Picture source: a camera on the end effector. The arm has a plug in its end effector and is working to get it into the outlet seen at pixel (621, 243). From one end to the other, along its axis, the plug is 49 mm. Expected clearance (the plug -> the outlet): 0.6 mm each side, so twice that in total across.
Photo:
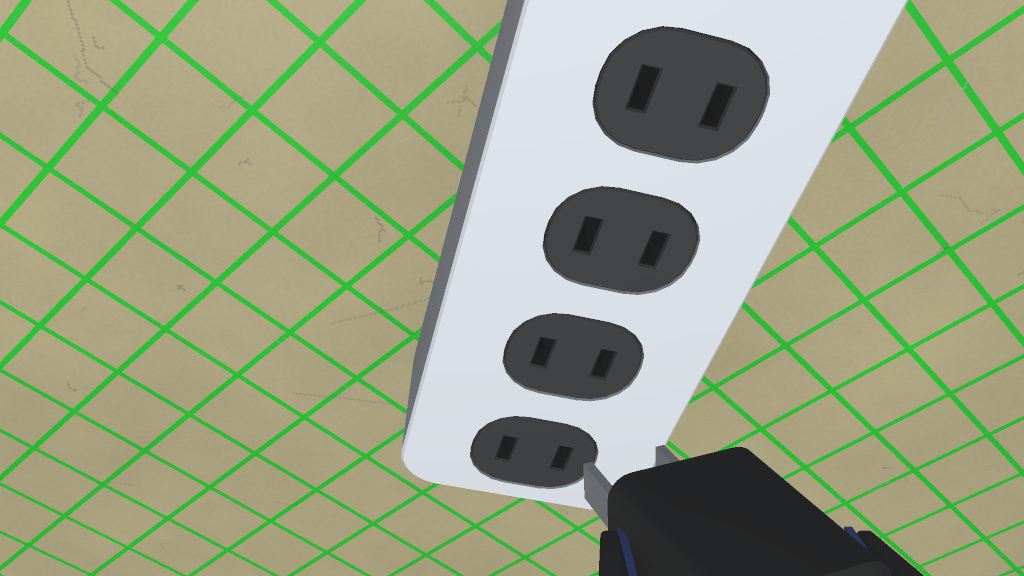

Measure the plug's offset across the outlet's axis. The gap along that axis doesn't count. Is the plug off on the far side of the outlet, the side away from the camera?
Yes
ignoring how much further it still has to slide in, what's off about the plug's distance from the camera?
it's too far
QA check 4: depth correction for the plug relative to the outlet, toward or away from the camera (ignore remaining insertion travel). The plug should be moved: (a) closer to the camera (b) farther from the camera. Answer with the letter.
a
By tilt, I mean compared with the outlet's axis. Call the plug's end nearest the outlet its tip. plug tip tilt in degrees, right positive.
-23
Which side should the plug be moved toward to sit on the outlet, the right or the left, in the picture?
right
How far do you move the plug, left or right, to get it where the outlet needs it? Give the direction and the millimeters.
4 mm right
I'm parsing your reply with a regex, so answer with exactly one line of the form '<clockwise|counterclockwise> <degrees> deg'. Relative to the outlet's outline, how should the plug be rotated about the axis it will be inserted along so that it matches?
clockwise 14 deg
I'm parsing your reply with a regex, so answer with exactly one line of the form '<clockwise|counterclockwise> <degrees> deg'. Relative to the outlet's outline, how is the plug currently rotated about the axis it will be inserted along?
counterclockwise 14 deg
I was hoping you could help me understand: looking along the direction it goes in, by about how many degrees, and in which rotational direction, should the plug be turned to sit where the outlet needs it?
14° clockwise
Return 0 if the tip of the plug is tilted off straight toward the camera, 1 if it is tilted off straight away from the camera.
1
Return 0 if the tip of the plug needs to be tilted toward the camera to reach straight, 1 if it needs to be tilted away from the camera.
0
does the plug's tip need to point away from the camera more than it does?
no
